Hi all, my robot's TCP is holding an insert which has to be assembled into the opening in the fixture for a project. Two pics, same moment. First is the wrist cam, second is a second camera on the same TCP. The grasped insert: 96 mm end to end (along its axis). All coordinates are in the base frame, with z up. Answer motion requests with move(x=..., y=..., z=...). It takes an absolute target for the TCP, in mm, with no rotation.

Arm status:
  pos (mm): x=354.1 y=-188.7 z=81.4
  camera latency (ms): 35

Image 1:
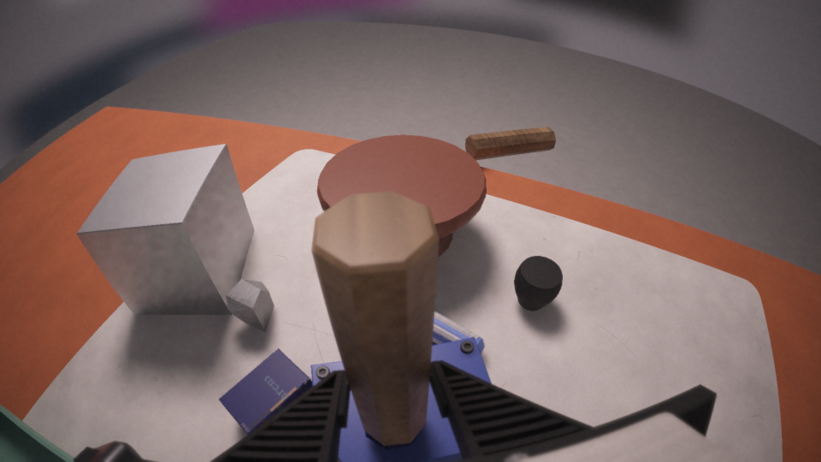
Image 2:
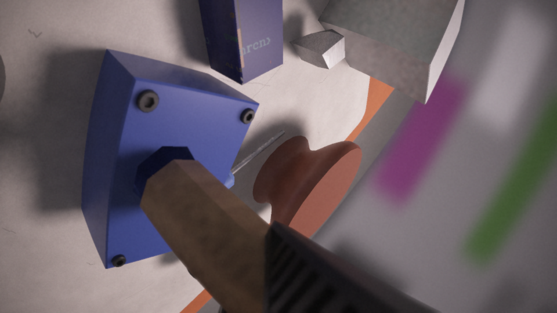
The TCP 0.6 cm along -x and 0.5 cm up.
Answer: move(x=348.1, y=-188.7, z=86.4)
